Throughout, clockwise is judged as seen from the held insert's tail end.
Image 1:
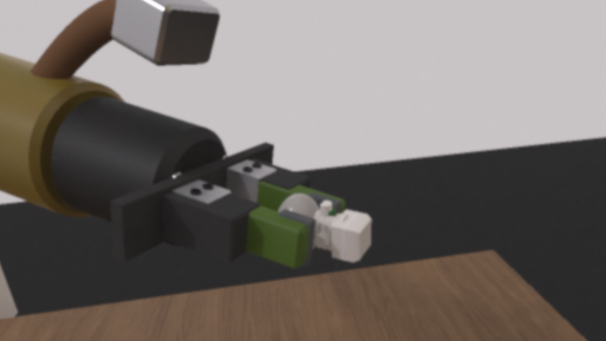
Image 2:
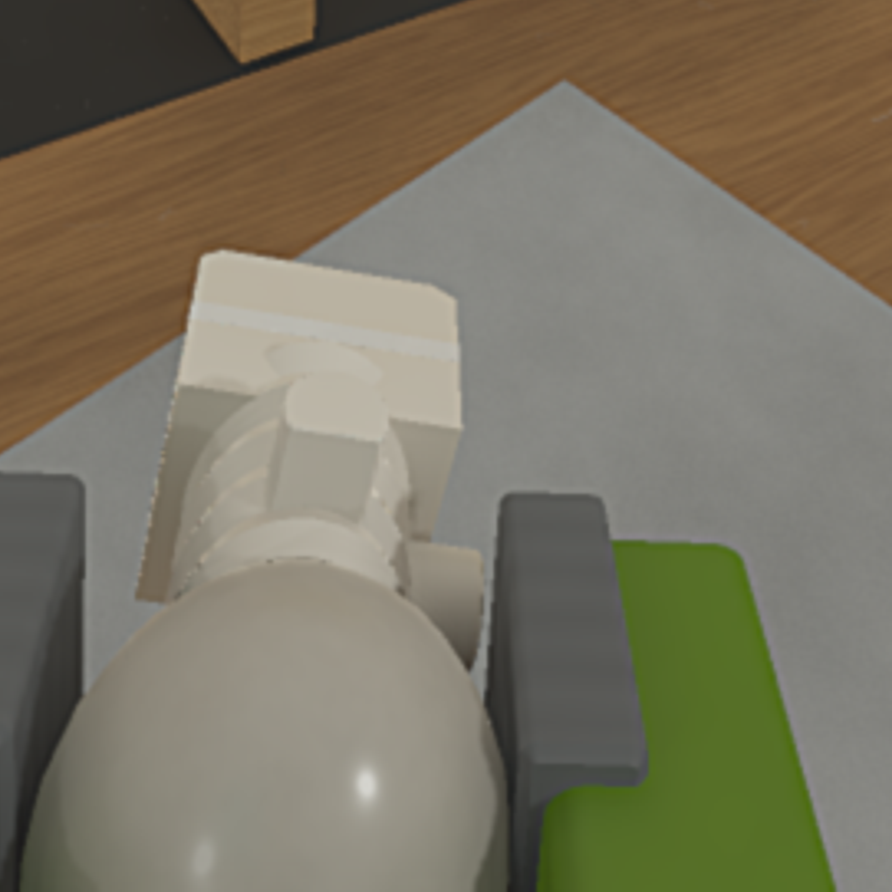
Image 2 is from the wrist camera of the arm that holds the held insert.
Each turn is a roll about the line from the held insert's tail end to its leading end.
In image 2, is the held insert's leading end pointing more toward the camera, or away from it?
away
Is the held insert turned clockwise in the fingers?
yes
